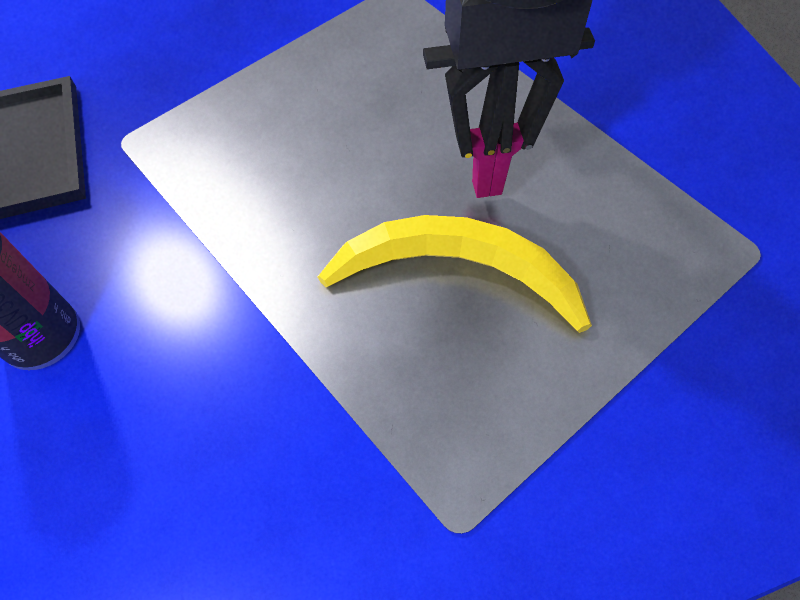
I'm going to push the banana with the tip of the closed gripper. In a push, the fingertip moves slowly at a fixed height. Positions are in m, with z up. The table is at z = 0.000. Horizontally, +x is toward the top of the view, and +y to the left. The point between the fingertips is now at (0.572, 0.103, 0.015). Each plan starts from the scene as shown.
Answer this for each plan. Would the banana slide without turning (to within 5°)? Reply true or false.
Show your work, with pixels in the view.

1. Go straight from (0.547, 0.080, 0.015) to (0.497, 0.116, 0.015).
Center of mass: (460, 252)
Path: (520, 215) to (474, 276)
Looking along the push, its line passes 0.019 m left of the center of mass.
Pushing on the left turns it clockwise.
Answer: false

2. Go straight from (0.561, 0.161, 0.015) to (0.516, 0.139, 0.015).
Center of mass: (460, 252)
Path: (406, 200) to (439, 252)
Looking along the push, its line passes 0.013 m right of the center of mass.
Pushing on the right turns it counterclockwise.
Answer: false

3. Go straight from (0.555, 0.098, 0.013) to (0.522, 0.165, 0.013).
Center of mass: (460, 252)
Path: (494, 207) to (400, 247)
Looking along the push, its line passes 0.023 m right of the center of mass.
Pushing on the right turns it counterclockwise.
Answer: false
